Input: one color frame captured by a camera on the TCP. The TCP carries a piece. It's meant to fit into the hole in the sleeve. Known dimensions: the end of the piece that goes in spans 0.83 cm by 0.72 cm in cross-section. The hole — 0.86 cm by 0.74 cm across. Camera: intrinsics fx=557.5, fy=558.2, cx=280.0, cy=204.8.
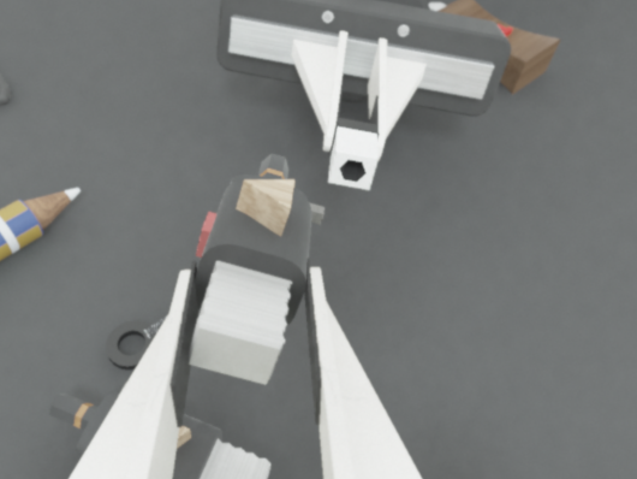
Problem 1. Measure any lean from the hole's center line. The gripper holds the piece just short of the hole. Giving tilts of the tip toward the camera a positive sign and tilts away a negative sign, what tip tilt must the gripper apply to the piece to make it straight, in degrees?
+2.3°
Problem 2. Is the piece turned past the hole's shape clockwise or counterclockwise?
clockwise
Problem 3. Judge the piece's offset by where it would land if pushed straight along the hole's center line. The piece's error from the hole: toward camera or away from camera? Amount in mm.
Toward camera, 1.4 mm.
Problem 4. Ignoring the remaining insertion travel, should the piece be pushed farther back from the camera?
Yes.
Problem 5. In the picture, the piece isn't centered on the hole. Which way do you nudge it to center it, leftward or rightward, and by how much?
Rightward, 23.0 mm
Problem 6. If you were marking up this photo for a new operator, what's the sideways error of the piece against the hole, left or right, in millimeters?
Left, 23.0 mm
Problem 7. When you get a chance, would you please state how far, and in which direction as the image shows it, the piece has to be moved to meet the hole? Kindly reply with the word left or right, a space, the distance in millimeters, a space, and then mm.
right 23.0 mm
